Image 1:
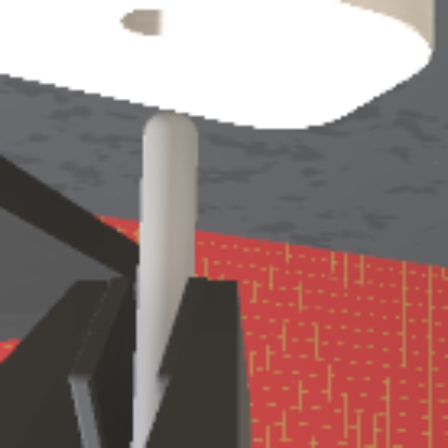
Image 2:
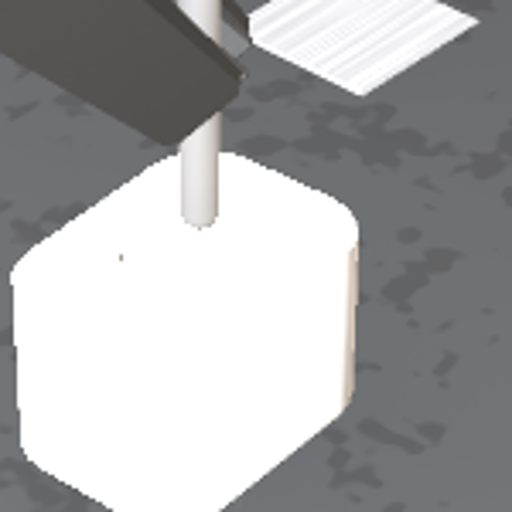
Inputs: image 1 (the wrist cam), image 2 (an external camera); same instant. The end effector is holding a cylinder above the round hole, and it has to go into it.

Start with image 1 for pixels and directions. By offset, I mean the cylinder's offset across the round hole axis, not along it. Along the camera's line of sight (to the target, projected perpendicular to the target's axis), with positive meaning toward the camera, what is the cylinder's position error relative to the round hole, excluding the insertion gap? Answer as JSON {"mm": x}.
{"mm": -9}
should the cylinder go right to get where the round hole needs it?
no
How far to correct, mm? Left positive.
2 mm
